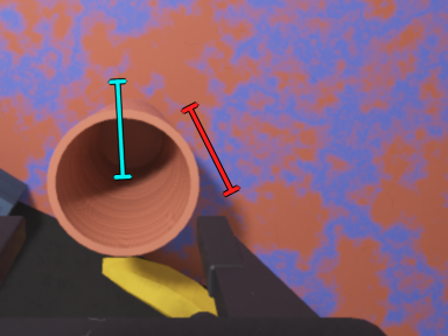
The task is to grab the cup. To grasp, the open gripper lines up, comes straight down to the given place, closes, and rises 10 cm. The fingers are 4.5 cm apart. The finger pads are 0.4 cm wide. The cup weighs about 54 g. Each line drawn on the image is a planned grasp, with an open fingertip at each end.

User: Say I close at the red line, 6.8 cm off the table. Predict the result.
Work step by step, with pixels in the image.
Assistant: Open fingertips: (189, 107) and (231, 191)
Way in: clear.
Between the pads: nothing. They close 0.5 cm to the side of it.
Answer: The fingers miss it, and close on air.
